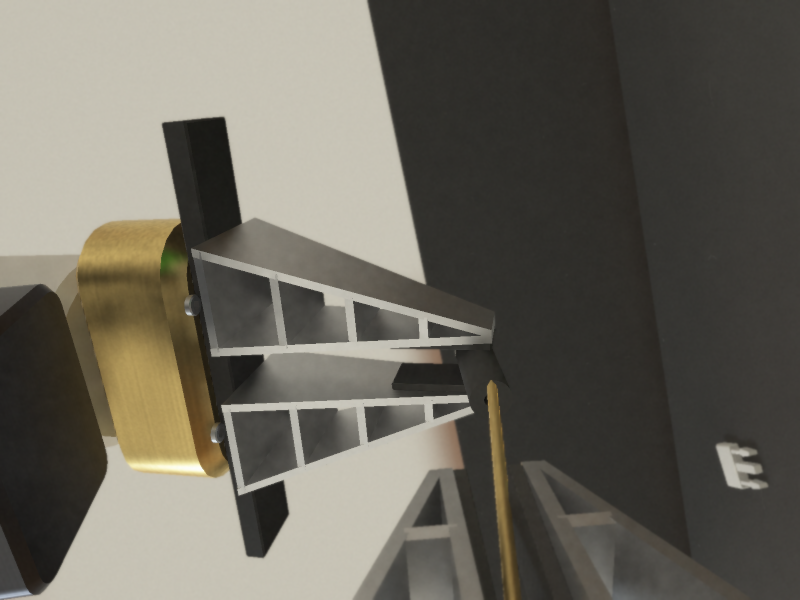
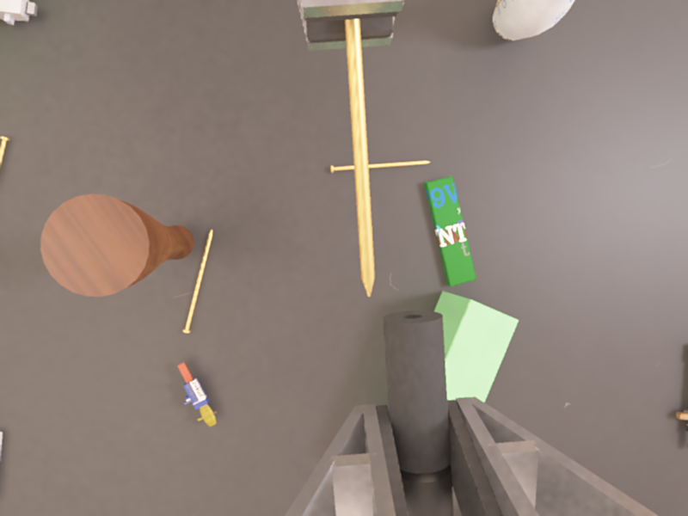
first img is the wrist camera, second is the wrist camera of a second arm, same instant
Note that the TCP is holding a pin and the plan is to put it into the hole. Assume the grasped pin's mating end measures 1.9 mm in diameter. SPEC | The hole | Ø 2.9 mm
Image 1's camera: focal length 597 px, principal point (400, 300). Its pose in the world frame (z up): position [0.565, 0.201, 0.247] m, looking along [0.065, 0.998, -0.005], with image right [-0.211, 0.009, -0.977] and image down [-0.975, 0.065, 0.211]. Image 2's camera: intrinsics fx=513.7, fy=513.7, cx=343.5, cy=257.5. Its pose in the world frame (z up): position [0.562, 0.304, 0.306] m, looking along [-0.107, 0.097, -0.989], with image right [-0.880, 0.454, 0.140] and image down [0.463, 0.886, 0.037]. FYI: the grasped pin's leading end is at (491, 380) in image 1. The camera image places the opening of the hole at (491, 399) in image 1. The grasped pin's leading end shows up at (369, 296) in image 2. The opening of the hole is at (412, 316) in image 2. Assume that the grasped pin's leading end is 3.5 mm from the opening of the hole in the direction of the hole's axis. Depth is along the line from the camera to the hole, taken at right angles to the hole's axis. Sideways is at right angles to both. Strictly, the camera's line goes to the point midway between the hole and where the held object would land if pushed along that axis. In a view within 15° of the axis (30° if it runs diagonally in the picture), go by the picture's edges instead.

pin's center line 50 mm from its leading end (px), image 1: (510, 580)
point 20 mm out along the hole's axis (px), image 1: (511, 456)
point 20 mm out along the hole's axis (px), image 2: (403, 180)
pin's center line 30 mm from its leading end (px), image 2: (356, 81)
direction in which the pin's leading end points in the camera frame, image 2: [0.07, 0.97, 0.22]
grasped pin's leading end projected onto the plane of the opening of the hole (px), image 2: (370, 320)
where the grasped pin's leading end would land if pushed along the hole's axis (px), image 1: (488, 372)
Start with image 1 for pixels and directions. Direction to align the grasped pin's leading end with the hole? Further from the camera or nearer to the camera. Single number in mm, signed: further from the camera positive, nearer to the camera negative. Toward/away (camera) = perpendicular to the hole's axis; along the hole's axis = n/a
6.1
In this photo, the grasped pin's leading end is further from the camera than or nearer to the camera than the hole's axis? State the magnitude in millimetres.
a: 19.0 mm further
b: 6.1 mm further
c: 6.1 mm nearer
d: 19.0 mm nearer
c
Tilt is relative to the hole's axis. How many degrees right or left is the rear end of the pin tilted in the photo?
7° left.
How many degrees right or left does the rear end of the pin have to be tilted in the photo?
7° right.
